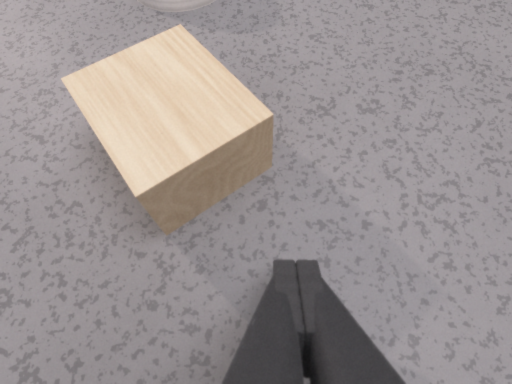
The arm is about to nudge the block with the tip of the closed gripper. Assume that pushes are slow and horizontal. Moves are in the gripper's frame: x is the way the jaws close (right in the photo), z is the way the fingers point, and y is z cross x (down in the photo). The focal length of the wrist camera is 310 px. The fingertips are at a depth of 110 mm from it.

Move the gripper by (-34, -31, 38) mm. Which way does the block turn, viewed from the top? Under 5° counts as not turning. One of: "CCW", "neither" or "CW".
neither
